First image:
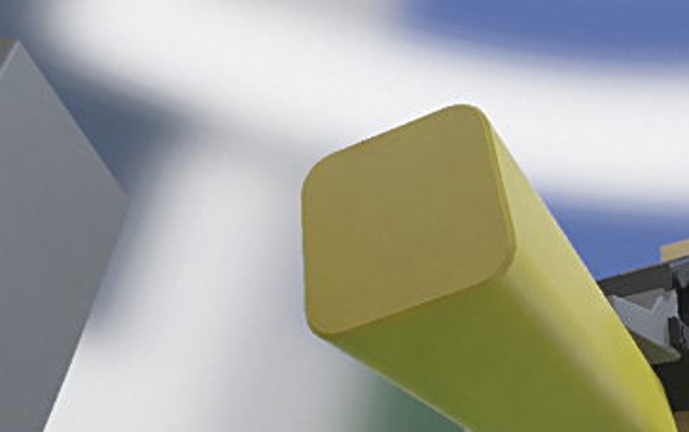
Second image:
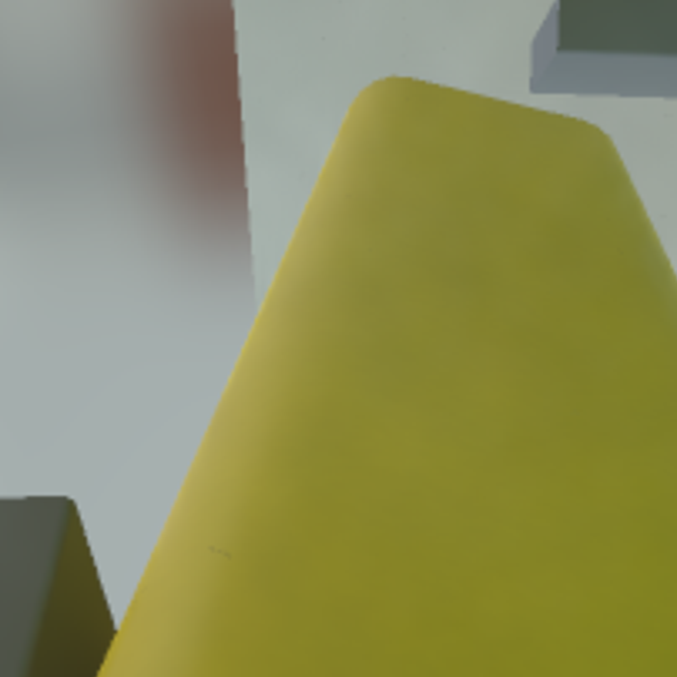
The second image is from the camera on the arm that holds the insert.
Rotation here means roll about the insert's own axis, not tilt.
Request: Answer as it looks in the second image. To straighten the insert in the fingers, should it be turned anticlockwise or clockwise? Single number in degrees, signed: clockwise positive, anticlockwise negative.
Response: -14
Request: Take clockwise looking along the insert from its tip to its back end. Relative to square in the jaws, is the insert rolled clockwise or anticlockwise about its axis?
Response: anticlockwise
